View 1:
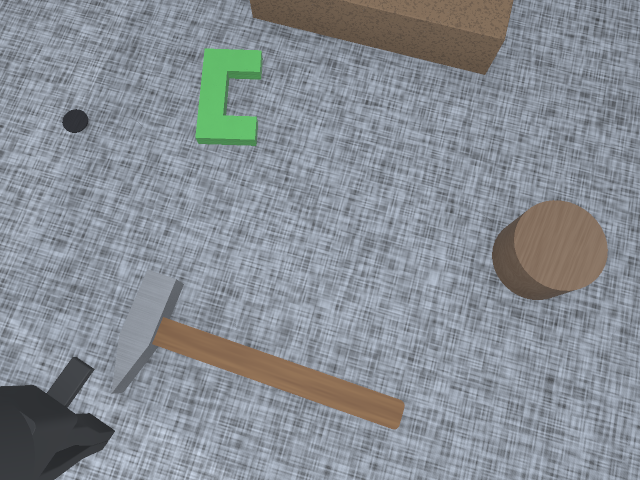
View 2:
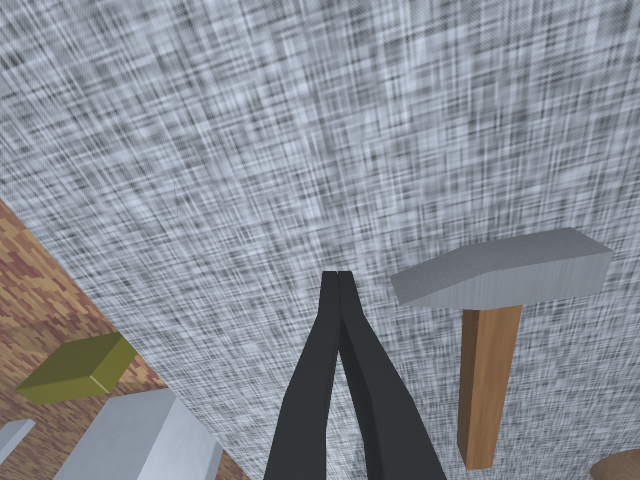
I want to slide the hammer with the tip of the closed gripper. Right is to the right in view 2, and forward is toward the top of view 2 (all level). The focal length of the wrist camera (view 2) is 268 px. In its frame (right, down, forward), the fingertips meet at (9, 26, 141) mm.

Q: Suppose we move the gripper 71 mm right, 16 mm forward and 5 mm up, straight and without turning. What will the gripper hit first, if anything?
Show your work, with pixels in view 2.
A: Path of the gripper's tip: (336, 289) to (487, 269)
Height above the table: 9 mm to 14 mm
After 22 mm, a finger hits the hammer at (400, 305).
Answer: The hammer

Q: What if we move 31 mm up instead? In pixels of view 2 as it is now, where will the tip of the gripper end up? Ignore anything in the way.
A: (339, 336)

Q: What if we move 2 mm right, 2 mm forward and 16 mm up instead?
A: (342, 307)

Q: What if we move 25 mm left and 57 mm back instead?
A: (293, 360)

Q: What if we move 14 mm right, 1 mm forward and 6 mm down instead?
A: (361, 281)

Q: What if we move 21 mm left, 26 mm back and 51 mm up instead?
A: (288, 420)
